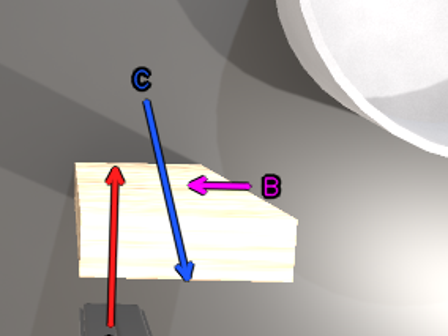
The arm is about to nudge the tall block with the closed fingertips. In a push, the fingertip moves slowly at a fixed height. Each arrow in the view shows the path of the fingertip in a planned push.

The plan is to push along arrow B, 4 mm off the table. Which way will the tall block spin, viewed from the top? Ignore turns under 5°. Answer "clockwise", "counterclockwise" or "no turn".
no turn
